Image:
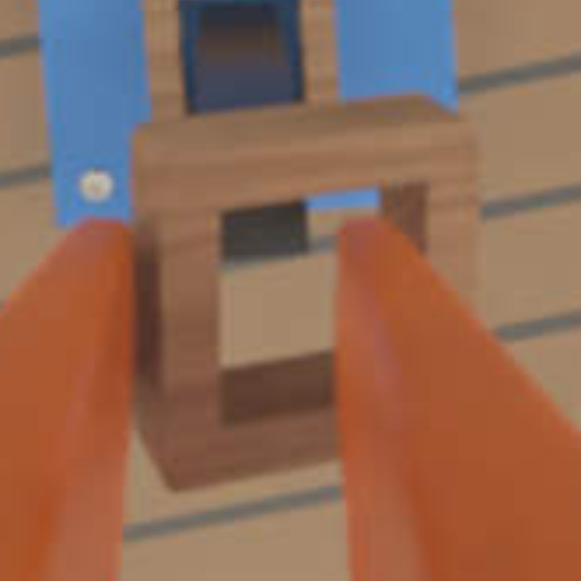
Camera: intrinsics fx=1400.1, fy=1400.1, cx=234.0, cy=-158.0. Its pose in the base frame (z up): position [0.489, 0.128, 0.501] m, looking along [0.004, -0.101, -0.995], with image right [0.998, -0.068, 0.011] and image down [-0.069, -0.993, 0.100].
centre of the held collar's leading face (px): [283, 258]
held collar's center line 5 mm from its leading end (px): [310, 287]
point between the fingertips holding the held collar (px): [234, 295]
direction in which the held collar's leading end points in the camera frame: [-0.34, -0.11, 0.94]
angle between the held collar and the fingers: 22 deg
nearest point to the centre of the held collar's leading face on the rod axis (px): [256, 288]
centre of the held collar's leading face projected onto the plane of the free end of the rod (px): [274, 179]

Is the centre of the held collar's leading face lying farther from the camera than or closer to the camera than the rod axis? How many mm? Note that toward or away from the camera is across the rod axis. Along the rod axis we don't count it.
2.1 mm closer

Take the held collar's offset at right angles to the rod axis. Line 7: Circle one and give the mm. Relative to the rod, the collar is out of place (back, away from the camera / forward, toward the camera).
Forward, toward the camera, 2.1 mm

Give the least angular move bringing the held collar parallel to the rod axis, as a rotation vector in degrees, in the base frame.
[-2, -19, 0]

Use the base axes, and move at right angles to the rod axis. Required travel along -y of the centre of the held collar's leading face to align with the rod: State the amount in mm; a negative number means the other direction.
2.1

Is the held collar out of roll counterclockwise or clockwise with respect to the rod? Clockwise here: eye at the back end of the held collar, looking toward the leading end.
clockwise

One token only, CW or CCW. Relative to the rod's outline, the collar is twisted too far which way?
CW

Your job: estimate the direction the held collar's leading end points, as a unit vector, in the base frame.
[-0.32, 0.04, -0.95]

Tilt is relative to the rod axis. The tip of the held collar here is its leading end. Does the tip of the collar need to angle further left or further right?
Further right

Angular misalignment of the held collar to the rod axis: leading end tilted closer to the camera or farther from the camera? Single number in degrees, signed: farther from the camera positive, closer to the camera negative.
-3
